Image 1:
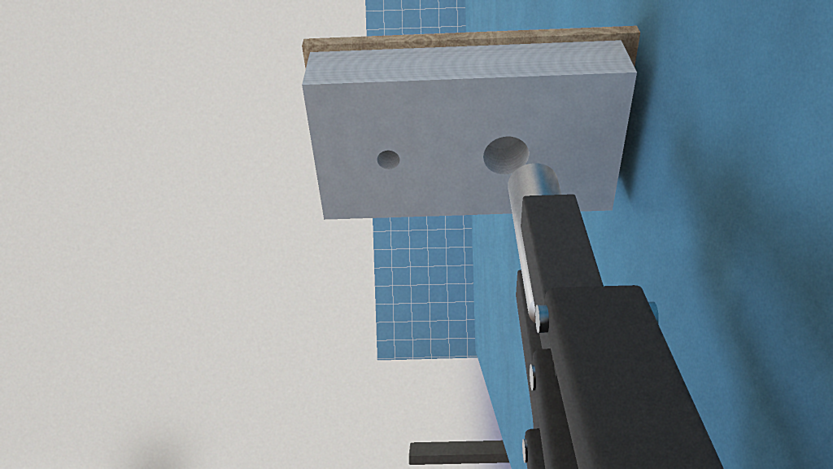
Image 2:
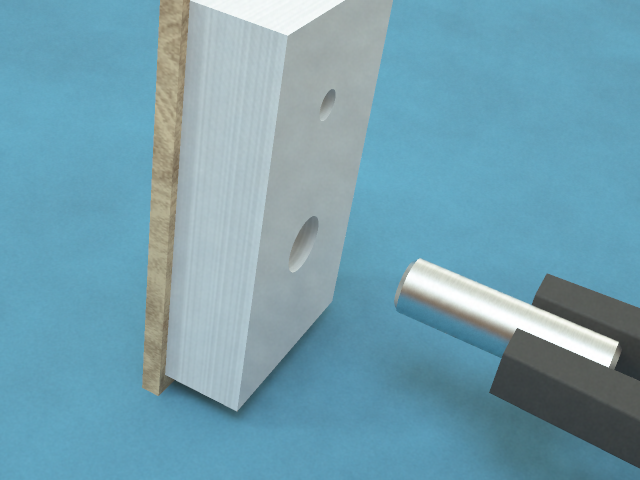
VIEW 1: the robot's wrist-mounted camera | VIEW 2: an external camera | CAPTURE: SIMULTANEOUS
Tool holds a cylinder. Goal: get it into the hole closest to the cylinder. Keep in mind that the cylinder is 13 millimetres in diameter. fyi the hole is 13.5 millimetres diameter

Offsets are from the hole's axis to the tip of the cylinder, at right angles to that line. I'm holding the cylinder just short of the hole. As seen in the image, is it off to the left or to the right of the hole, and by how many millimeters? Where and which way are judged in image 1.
To the right, 5.7 mm
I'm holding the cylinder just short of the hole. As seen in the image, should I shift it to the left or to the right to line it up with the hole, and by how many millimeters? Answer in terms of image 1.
To the left, 5.7 mm
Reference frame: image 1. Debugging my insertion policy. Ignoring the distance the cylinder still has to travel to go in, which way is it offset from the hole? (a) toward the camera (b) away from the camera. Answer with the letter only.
a
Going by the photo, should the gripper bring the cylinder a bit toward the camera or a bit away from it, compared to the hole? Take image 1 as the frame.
A bit away from the camera, 6.1 mm.
